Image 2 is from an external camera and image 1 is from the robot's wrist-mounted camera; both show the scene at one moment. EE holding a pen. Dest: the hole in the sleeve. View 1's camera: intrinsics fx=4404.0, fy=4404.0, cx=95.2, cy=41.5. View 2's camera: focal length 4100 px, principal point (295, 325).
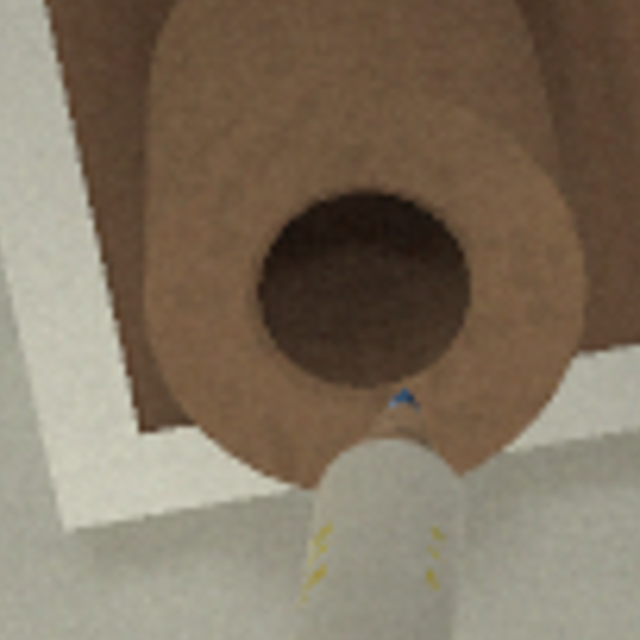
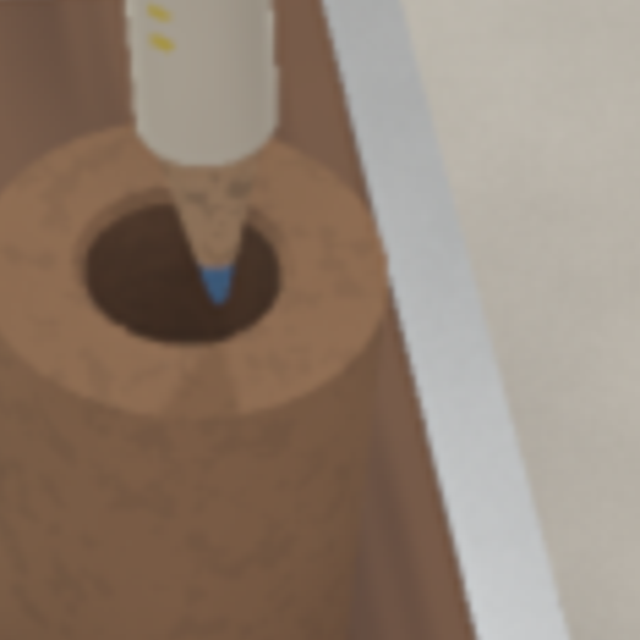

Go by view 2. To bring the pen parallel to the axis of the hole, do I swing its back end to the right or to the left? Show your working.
Leading end at (218, 297)
20 mm back along its center line: (204, 78)
If it were straight, that would be at (235, 78)
The difference has a component of 31.4 px to the left
At about 15.64 px/mm, that's 31.4 / 15.64 = 2.0 mm
Its back end leans asin(2.0 / 20) = 6° that way, so its leading end points to the right
=> right

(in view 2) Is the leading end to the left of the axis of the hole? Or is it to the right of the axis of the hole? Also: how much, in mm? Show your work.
Leading end at (218, 297), hole at (183, 264)
Gap along the axis ≈ 2.9 mm
Pushed straight in, it lands at (216, 328)
Its miss has a component of 37.3 px to the right
Scale that way ≈ 14.61 px/mm
Offset = 37.3 / 14.61 = 2.6 mm
=> right, 2.6 mm

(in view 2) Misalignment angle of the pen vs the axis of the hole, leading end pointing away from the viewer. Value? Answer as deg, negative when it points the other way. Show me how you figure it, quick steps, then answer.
Leading end at (218, 297)
20 mm back along its center line: (204, 78)
If it were straight, that would be at (235, 78)
The difference has a component of 1.3 px toward the viewer
At about 10.72 px/mm, that's 1.3 / 10.72 = 0.1 mm
Its back end leans asin(0.1 / 20) = 0° that way
=> 0

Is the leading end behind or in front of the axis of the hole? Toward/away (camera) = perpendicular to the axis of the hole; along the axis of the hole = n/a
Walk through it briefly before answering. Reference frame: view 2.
View 2: leading end at (218, 297), hole at (183, 264)
View 1: leading end at (405, 395), hole at (364, 295)
Let g be the gap along the axis, d the offset away from view 2's camera, and s the offset to the right in view 2
s ≈ 2.5 mm
In view 2 it looks -2.0 mm out along the axis: 0.7 g + 0.71 d = -2.0
In view 1 it looks 6.7 mm out along the axis: 0.38 g - 0.92 d + 0.1 s = 6.7
Solving: g = 3.0 mm, d = -5.8 mm
=> in front

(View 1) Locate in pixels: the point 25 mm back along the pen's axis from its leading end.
(382, 568)

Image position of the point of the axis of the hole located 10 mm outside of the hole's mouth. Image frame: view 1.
(371, 356)

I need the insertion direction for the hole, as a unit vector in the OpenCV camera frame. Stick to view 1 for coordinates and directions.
[0.02, -0.33, 0.94]

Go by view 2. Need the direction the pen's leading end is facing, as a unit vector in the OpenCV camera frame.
[0.03, 0.69, 0.72]

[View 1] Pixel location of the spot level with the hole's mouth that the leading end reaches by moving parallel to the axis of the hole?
(402, 377)

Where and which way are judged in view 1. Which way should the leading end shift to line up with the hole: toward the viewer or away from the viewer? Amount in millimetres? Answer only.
toward, 6.0 mm

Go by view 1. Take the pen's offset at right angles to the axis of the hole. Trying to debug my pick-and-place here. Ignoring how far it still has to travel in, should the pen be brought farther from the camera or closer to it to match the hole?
Closer
